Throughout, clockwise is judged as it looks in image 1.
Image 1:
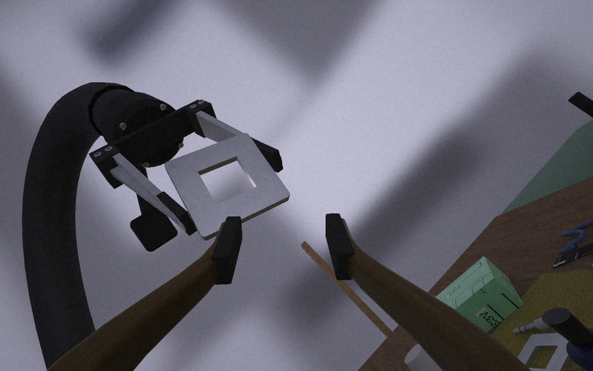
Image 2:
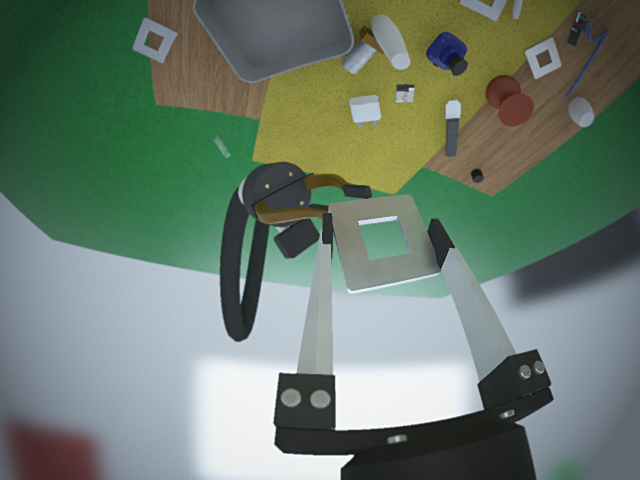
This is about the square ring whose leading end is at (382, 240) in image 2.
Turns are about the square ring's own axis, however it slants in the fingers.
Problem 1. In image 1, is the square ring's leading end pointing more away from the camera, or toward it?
Toward

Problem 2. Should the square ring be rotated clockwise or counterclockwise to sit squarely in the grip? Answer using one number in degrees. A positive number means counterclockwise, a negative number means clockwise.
12

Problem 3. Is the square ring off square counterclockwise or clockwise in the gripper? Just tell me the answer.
Clockwise
